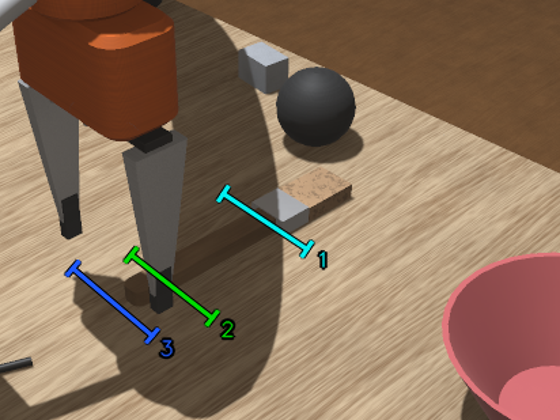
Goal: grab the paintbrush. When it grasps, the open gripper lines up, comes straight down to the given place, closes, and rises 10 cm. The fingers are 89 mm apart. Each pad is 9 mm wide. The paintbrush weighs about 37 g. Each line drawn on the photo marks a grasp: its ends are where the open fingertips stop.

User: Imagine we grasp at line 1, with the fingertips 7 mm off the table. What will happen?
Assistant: It's held firmly, and lifts cleanly.
